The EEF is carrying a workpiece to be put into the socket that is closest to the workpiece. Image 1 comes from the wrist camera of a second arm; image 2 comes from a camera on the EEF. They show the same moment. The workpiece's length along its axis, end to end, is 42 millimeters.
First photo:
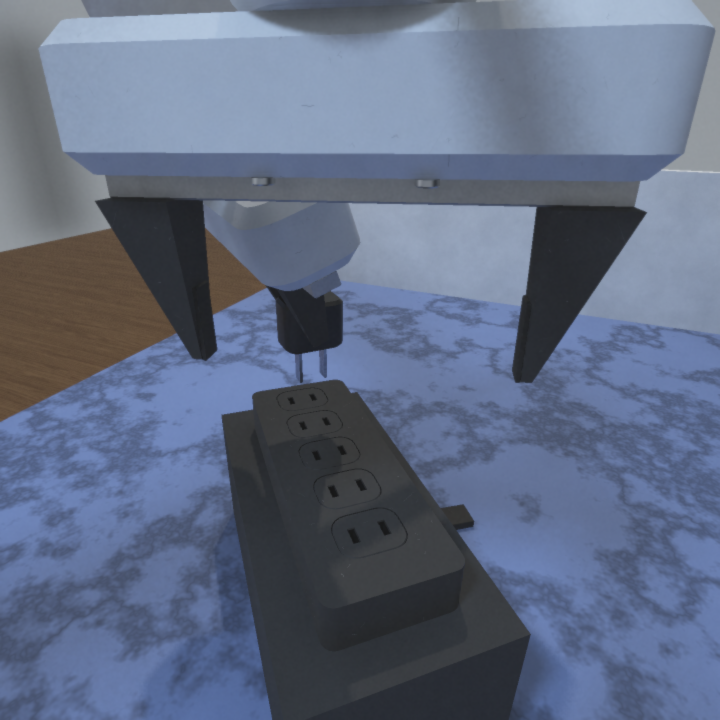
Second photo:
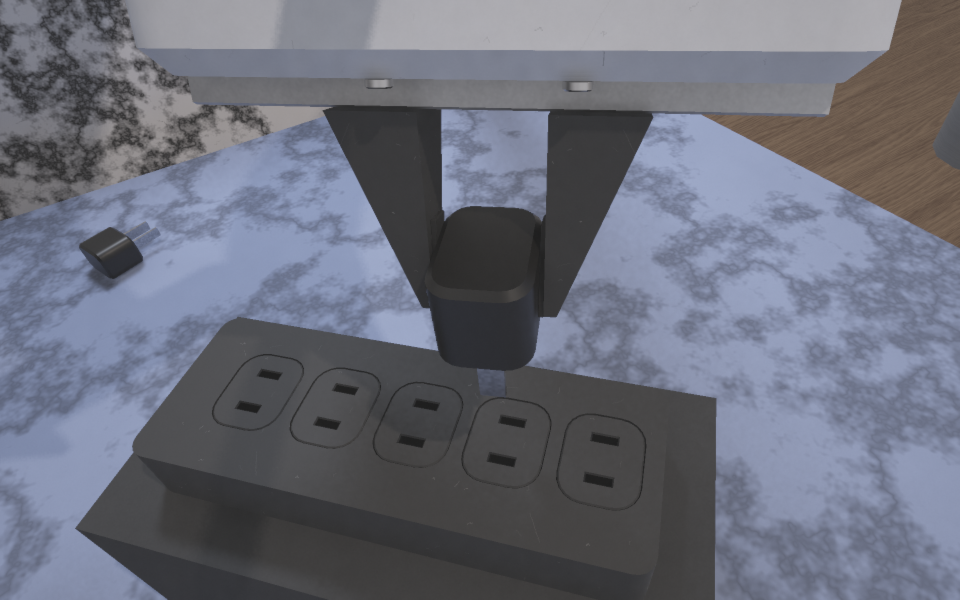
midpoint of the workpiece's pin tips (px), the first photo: [311, 377]
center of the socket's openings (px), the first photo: [314, 423]
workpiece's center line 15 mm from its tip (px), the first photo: [310, 350]
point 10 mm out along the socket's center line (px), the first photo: [314, 407]
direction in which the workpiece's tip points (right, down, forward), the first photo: [-0.02, 0.90, 0.44]
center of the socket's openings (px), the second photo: [507, 439]
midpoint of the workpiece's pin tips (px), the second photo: [497, 374]
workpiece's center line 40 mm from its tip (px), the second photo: [486, 253]
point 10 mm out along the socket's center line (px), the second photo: [505, 420]
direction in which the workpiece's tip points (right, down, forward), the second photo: [0.06, 0.70, 0.71]
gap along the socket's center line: 28.2 mm
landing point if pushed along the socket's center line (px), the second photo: [503, 434]
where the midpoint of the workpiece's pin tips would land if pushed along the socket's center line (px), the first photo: [313, 425]
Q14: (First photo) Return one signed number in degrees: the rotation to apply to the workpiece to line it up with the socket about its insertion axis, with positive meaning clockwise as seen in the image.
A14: 6.1
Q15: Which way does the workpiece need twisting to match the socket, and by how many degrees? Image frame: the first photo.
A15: Clockwise, 6.1°
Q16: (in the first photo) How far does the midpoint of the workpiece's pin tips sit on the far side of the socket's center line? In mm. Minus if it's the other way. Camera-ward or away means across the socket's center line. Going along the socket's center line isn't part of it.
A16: -1.8
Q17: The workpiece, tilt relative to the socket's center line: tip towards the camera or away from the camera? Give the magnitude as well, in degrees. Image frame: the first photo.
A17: 0.0°
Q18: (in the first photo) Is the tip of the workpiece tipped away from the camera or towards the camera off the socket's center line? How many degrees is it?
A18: 0.0°
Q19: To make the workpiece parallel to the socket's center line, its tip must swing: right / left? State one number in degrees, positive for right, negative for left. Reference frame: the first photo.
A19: 0.0
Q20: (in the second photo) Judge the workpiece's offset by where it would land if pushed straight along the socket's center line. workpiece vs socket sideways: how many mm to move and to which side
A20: 1.0 mm, right
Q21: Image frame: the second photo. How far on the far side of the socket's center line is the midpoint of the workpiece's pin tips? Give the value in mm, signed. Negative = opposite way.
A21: 1.7
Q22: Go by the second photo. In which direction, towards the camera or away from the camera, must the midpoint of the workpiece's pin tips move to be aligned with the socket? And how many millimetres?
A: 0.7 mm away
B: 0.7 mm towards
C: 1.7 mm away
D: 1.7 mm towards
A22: D
